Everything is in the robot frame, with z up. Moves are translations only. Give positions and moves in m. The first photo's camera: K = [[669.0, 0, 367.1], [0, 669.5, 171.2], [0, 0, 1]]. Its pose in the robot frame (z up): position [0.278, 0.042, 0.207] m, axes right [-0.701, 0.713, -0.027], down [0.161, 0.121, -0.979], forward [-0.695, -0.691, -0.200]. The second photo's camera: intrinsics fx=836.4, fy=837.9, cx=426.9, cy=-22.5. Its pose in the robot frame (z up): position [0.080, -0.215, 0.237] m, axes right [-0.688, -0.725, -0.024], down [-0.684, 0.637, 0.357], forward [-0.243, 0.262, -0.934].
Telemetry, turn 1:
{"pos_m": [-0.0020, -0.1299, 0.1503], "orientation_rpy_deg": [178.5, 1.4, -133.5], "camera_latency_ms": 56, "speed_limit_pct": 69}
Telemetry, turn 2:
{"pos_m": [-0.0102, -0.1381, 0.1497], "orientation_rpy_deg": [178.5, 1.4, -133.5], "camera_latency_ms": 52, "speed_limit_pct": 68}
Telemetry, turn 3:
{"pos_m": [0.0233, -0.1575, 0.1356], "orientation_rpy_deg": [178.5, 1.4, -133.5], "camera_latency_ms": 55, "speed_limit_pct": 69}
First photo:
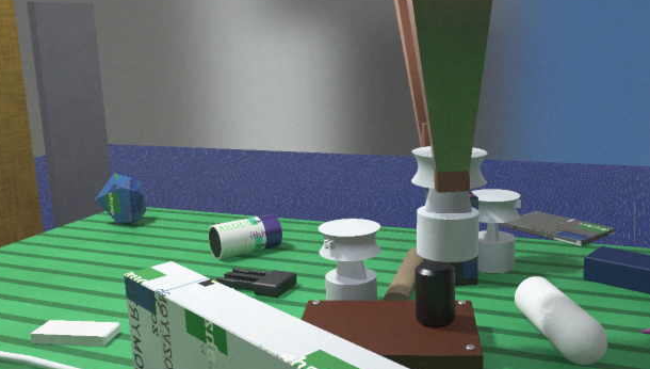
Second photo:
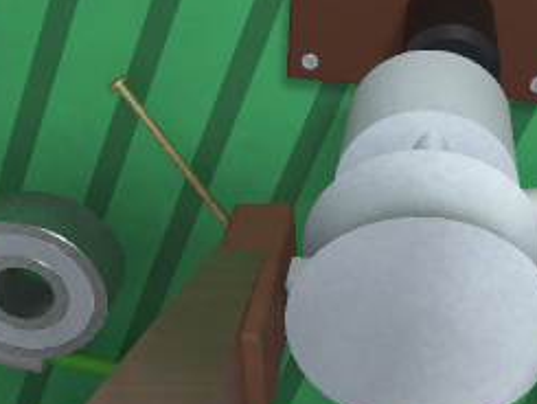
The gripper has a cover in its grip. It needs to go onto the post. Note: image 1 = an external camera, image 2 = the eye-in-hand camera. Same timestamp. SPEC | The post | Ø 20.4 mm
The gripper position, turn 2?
[-0.0102, -0.1381, 0.1497]

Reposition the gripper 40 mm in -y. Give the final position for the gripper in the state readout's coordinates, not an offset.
[0.0233, -0.1975, 0.1356]
